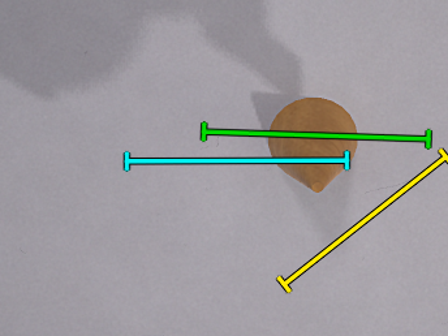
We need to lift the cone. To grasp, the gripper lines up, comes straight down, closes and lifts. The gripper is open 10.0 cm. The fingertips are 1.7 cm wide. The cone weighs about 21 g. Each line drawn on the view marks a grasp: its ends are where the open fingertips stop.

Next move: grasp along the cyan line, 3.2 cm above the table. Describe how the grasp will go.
It's held firmly, and lifts cleanly.
